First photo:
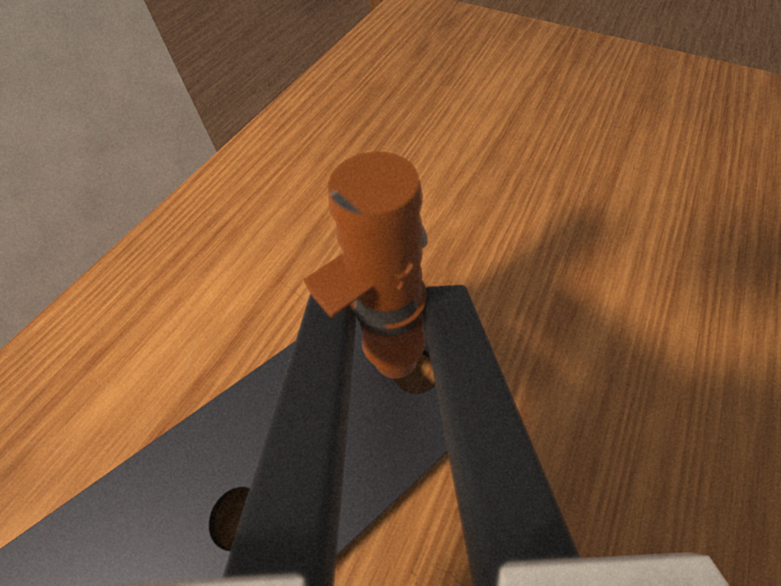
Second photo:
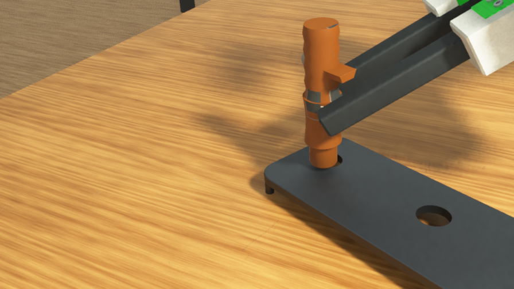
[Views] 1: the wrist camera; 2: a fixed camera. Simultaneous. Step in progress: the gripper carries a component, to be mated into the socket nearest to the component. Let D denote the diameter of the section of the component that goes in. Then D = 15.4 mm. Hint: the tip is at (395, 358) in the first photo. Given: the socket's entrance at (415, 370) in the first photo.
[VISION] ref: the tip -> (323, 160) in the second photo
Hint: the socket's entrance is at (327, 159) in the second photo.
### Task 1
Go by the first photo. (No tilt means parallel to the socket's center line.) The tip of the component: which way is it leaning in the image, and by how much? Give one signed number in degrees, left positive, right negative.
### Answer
-2.5°
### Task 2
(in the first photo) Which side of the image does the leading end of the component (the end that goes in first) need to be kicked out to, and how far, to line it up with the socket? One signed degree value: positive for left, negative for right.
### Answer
2.5°
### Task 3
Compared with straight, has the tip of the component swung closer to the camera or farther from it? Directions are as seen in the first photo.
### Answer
closer
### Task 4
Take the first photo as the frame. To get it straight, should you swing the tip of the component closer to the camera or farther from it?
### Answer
farther
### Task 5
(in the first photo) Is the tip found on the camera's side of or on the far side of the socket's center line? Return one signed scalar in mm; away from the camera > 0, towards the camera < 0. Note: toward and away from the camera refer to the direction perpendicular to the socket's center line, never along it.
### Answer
2.8
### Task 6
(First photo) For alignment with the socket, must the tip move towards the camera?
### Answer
yes
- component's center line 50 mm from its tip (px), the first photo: (385, 275)
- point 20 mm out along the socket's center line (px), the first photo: (418, 348)
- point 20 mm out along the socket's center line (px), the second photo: (328, 129)
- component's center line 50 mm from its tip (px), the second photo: (321, 79)
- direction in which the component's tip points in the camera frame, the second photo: [0.08, 0.84, 0.53]
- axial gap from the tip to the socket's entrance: 3.7 mm
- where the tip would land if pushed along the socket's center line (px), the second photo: (323, 166)
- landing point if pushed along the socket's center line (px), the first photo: (396, 362)
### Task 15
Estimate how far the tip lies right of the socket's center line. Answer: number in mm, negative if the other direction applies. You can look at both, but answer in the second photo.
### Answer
-2.4
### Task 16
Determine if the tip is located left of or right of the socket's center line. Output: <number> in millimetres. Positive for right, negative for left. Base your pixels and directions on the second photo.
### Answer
-2.4
